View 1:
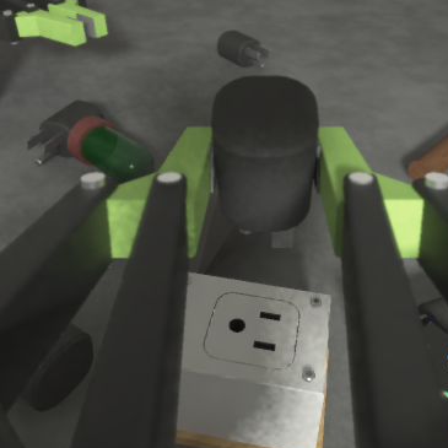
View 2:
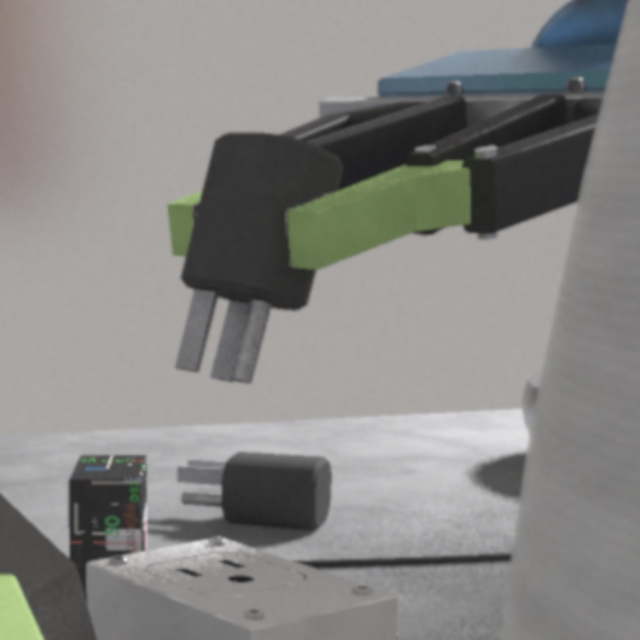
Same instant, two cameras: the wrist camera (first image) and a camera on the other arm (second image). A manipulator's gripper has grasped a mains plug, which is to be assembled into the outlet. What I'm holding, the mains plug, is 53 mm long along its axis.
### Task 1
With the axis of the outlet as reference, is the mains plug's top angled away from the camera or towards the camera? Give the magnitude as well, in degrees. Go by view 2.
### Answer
11° away

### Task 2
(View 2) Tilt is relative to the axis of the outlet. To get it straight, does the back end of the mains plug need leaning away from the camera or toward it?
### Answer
Toward the camera

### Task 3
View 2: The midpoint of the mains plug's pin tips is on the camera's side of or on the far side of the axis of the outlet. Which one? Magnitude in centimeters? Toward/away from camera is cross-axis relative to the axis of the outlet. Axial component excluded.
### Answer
0.2 cm to the far side

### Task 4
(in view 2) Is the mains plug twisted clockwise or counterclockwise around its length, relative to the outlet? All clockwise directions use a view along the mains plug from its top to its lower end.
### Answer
counterclockwise

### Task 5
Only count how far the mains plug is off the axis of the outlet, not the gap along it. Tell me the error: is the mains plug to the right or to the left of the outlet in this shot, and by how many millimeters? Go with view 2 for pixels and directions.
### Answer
To the left, 1 millimeter

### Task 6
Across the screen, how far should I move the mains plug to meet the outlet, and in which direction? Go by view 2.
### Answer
1 mm to the right
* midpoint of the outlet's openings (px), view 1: (253, 328)
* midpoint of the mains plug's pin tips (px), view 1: (265, 228)
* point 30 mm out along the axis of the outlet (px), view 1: (256, 265)
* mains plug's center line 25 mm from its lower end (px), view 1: (265, 180)
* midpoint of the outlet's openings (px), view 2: (224, 573)
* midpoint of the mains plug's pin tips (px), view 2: (221, 378)
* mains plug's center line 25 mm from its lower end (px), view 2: (248, 271)
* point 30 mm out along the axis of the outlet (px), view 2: (226, 449)
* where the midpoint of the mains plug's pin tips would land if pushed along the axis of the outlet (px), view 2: (218, 571)
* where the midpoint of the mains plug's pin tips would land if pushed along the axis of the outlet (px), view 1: (258, 328)

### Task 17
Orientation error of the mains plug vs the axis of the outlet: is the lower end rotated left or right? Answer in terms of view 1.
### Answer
right

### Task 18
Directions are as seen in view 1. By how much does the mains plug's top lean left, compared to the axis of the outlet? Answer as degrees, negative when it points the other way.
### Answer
2
